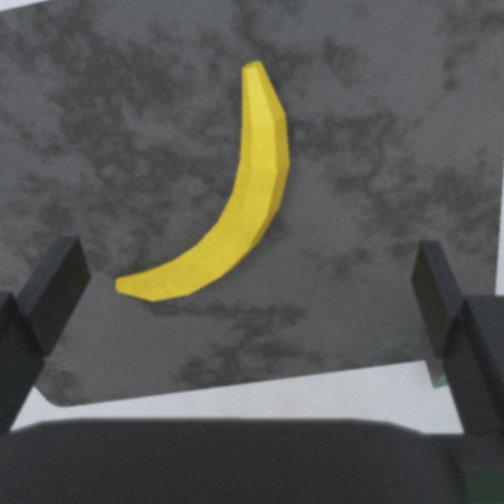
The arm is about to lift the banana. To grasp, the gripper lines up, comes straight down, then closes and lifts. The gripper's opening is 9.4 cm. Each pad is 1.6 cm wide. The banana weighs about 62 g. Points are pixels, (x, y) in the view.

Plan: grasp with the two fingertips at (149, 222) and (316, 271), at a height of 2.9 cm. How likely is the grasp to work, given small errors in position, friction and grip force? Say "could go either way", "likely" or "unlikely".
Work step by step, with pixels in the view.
Way in: clear.
Between the pads: nothing. They close 0.5 cm short of it.
Answer: unlikely
